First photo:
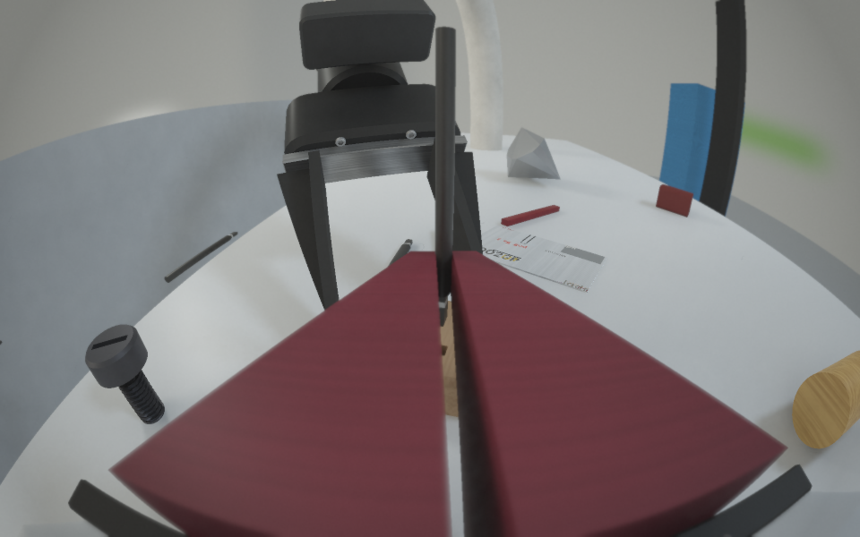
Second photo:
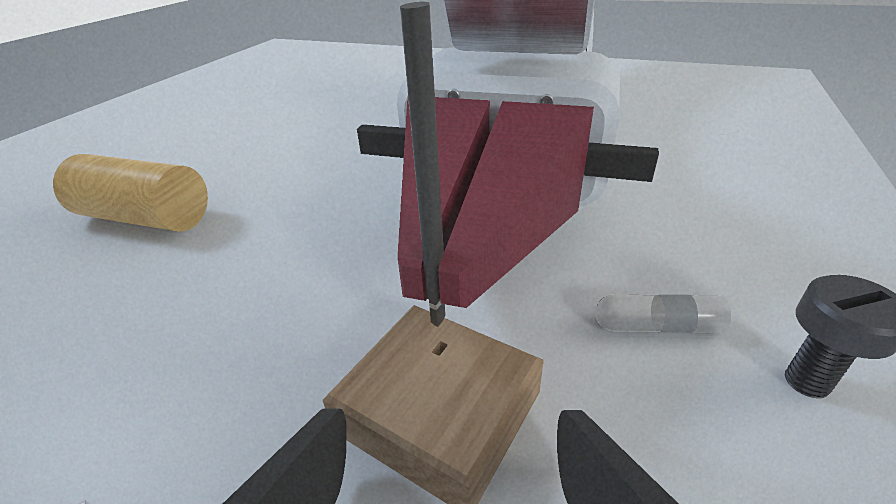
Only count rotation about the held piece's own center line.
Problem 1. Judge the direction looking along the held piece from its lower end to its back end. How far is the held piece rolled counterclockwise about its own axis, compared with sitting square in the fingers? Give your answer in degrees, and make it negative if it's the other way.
15.6

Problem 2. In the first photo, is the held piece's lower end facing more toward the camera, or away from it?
Away

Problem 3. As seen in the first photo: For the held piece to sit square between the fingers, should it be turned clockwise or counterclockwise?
Counterclockwise
